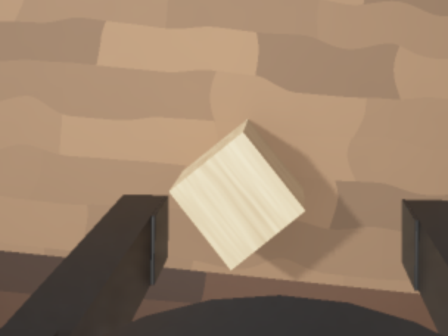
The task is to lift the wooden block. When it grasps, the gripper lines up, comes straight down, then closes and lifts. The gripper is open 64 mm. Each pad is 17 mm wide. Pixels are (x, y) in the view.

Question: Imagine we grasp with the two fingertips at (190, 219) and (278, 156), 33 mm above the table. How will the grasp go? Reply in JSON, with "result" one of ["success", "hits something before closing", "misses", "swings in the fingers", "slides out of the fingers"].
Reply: {"result": "success"}
